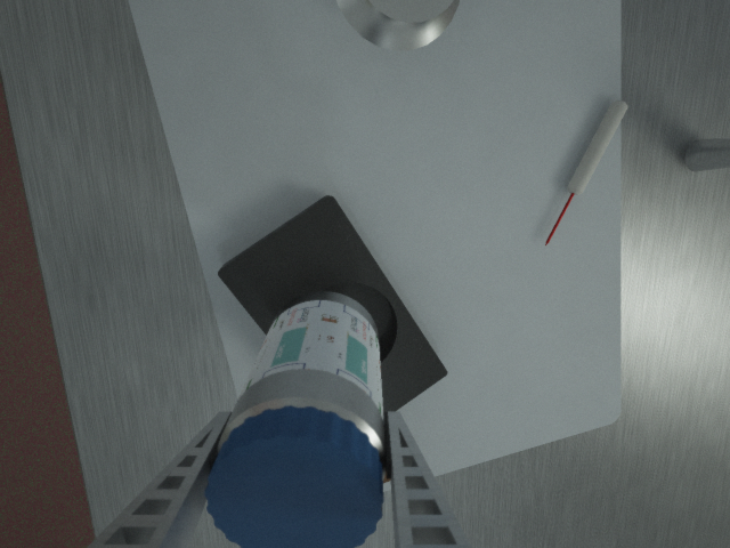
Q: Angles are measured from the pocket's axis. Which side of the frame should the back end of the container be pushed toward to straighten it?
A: Right
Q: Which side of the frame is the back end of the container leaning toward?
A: Left
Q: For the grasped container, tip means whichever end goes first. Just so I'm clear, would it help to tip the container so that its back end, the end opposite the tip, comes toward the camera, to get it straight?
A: Yes
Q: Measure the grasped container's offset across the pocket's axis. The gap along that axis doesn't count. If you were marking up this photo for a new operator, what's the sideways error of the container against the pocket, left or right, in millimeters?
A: Left, 14.1 mm
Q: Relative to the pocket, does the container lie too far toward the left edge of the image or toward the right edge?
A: It lies too far toward the left edge.
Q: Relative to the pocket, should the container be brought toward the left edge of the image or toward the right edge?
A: It should be brought toward the right edge.
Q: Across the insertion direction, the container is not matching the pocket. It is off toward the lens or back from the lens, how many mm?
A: Toward the lens, 13.6 mm.
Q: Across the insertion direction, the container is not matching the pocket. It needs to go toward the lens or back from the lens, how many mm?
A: Back from the lens, 13.6 mm.
